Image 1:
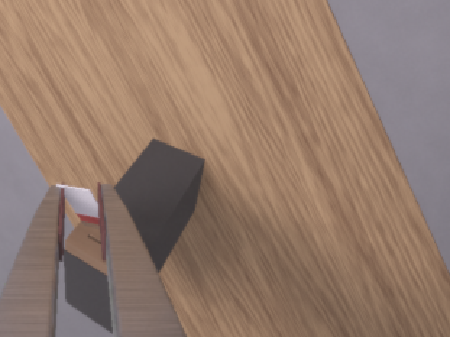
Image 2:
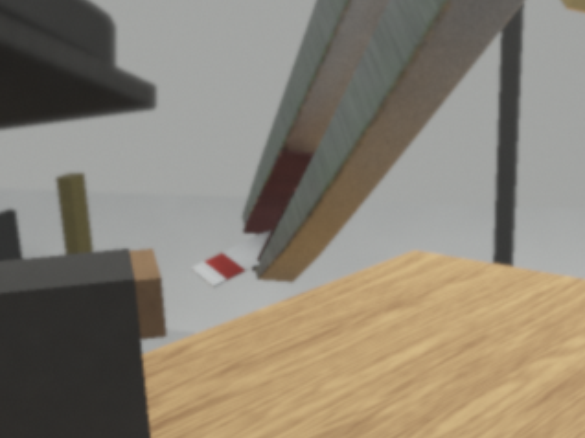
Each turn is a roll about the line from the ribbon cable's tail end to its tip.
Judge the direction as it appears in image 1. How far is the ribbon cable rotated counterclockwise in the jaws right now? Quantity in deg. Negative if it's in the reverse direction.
-25
